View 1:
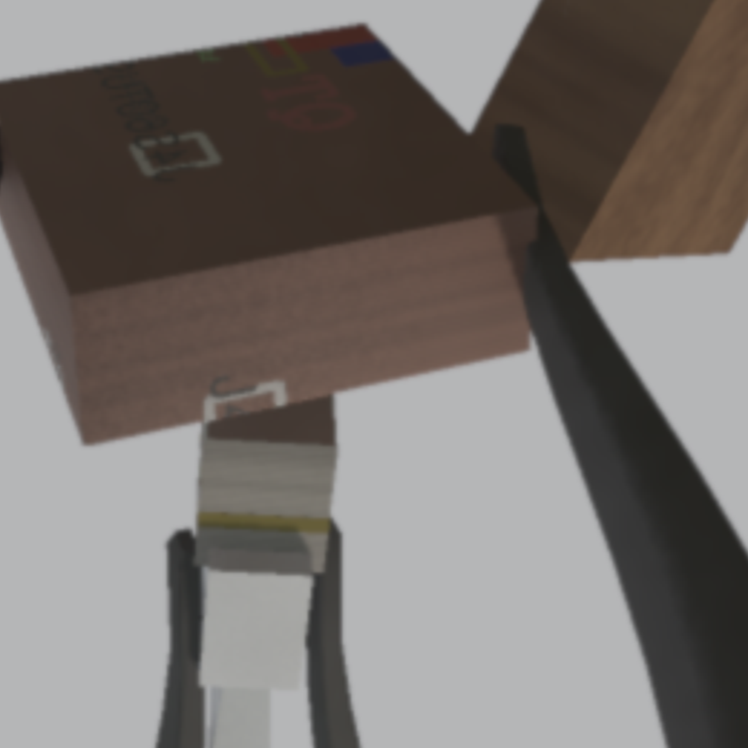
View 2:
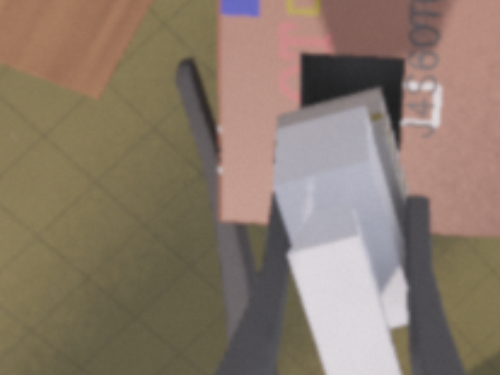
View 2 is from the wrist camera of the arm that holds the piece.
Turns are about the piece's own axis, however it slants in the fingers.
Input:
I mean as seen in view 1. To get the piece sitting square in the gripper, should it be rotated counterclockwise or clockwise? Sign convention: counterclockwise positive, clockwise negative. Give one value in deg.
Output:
18
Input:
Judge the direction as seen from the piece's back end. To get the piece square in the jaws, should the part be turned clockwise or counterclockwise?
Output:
clockwise
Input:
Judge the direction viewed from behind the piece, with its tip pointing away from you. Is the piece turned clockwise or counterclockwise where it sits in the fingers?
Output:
counterclockwise
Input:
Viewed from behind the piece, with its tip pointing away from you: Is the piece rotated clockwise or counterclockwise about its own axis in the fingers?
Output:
counterclockwise
